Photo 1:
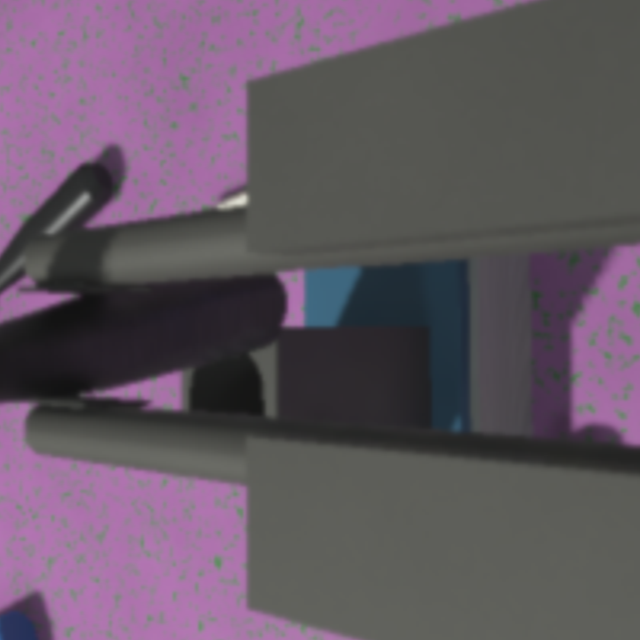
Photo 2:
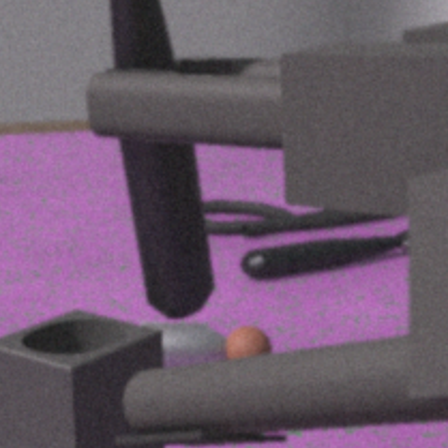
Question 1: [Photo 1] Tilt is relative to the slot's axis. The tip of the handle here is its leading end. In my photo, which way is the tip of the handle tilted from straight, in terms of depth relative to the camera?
Toward the camera

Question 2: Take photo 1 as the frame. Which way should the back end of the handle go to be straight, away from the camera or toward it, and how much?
Toward the camera, 2 degrees.

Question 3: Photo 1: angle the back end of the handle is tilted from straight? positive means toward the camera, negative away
-2°

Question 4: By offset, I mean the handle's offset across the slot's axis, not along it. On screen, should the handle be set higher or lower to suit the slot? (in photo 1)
lower

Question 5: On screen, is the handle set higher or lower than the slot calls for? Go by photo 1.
higher

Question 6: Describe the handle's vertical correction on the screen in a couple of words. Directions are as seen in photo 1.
Move it down

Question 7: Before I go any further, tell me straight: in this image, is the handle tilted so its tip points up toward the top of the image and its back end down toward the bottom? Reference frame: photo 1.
Yes

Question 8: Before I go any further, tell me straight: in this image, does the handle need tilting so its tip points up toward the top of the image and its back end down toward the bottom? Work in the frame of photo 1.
No

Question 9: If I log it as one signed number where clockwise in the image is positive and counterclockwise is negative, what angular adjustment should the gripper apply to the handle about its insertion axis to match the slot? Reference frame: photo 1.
-10°

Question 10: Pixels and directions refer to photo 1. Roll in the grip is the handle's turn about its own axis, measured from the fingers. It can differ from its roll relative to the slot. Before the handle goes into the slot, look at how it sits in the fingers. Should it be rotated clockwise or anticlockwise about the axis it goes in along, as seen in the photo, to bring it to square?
It should be rotated anticlockwise.

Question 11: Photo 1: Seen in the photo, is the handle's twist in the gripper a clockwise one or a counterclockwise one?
It's a clockwise twist.

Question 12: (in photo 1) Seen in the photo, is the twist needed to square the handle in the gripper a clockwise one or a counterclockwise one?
It's a counterclockwise twist.

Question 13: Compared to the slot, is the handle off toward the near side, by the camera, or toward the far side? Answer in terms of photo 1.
Toward the near side, 15 mm.

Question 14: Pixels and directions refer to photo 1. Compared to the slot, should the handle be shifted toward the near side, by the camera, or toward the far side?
Toward the far side, 15 mm.

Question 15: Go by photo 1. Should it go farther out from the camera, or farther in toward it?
Farther out from the camera, 15 mm.
